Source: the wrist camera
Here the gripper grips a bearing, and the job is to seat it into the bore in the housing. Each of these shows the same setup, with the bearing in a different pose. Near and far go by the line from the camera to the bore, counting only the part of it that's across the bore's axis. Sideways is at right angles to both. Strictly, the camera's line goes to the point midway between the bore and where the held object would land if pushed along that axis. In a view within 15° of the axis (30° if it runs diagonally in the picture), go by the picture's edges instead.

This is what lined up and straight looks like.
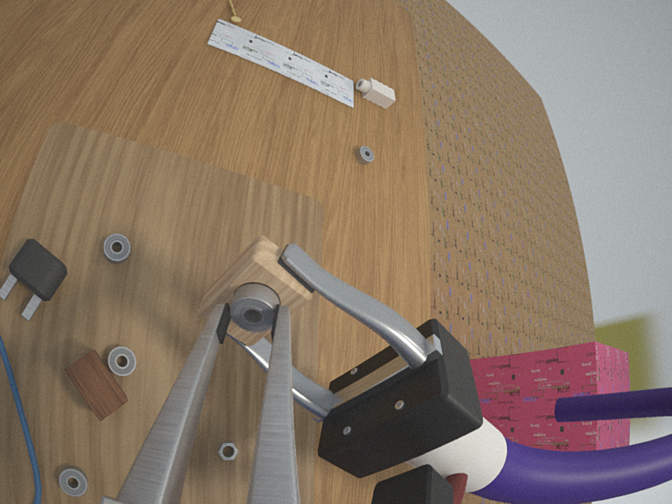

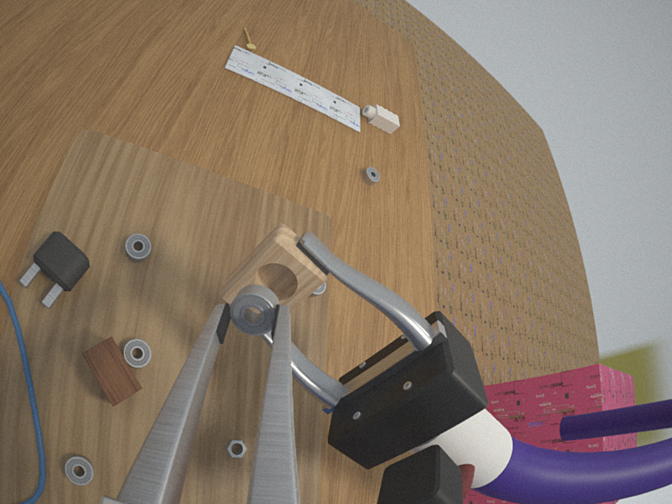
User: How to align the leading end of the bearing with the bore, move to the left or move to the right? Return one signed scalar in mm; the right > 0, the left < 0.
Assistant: 4.8

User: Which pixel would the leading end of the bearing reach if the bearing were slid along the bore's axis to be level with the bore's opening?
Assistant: [264, 282]

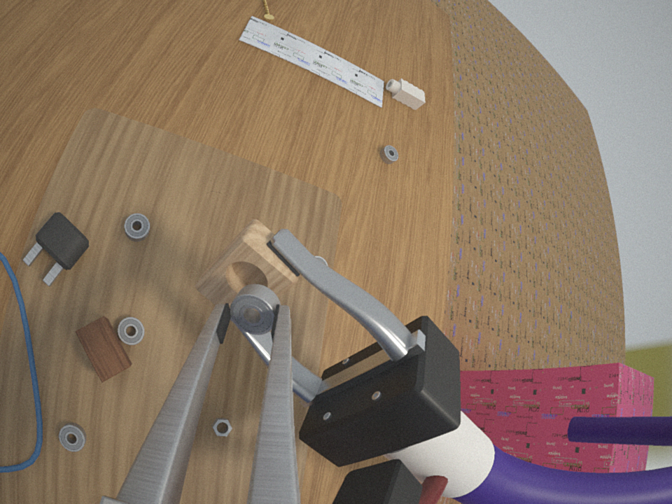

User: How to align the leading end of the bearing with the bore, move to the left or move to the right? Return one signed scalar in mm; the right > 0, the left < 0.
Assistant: -9.6

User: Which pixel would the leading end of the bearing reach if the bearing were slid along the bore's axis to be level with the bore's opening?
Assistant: [267, 285]

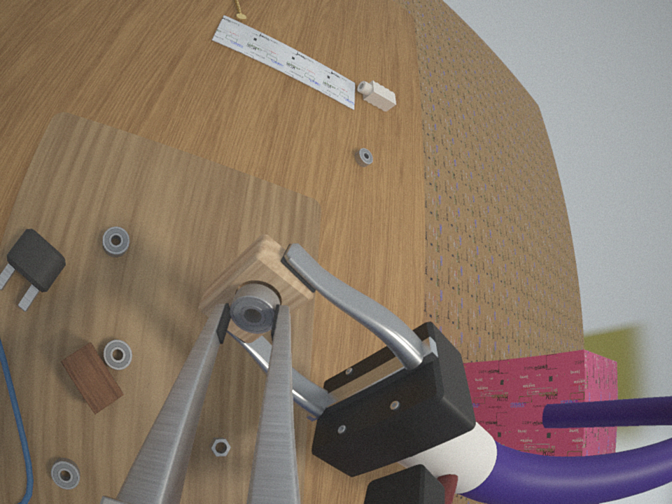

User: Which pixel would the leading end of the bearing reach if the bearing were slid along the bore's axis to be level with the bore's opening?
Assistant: [258, 299]
